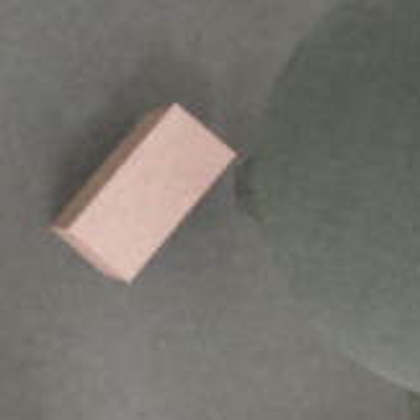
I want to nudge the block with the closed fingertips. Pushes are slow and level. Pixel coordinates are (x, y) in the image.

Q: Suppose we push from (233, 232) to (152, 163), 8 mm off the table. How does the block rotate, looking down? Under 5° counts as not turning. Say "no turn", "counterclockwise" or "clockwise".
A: counterclockwise
